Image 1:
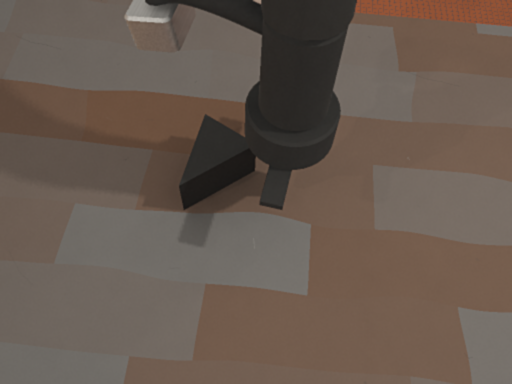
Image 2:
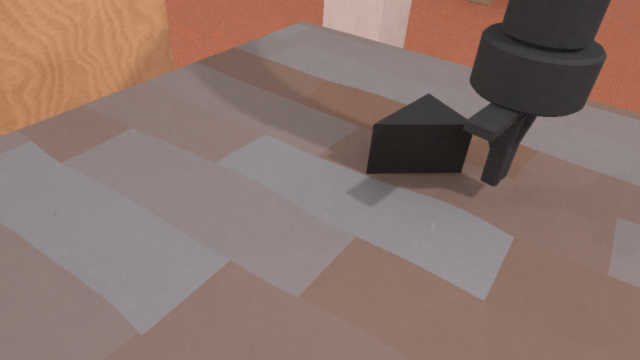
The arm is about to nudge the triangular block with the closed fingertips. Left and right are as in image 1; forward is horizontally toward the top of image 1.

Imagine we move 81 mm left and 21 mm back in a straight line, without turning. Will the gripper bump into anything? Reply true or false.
true
